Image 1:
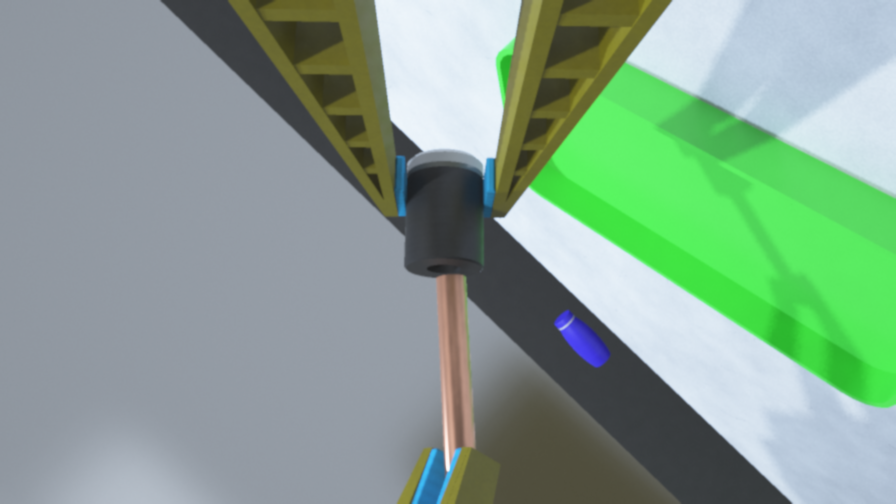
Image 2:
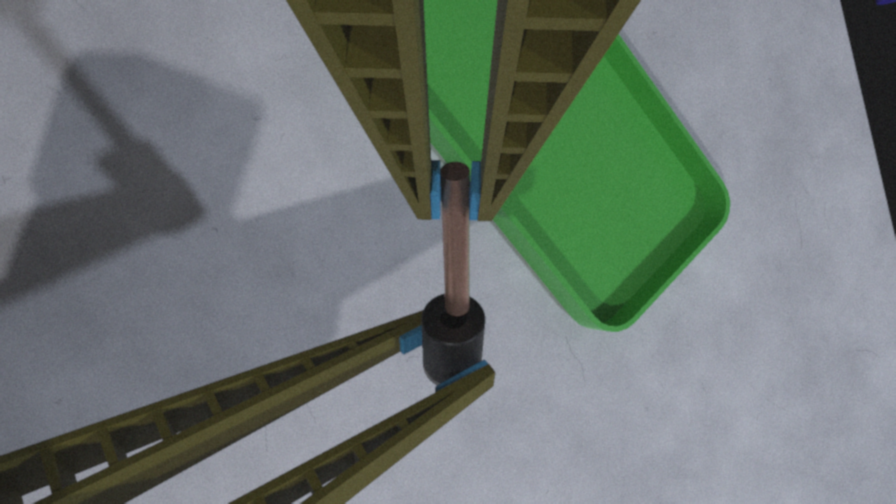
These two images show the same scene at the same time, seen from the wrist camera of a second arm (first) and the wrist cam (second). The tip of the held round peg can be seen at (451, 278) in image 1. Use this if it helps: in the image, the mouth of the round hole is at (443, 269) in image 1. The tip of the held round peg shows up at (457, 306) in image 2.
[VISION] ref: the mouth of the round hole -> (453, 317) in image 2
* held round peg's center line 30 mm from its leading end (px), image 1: (458, 424)
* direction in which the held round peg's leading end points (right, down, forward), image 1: [-0.05, -0.96, 0.28]
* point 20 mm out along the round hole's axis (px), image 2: (454, 269)
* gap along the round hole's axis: 1.4 mm
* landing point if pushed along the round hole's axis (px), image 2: (457, 309)
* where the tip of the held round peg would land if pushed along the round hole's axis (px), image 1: (451, 271)
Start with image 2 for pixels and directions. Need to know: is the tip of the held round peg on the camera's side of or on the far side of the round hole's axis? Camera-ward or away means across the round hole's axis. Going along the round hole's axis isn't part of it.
far side
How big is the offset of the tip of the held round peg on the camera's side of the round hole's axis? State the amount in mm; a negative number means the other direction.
-2.5
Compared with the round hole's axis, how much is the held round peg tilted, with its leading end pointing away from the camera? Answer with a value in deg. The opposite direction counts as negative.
-3
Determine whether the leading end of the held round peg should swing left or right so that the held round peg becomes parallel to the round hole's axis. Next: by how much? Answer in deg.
left, 2°
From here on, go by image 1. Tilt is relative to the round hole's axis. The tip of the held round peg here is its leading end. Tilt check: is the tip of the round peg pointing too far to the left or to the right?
left
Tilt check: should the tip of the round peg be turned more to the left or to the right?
right
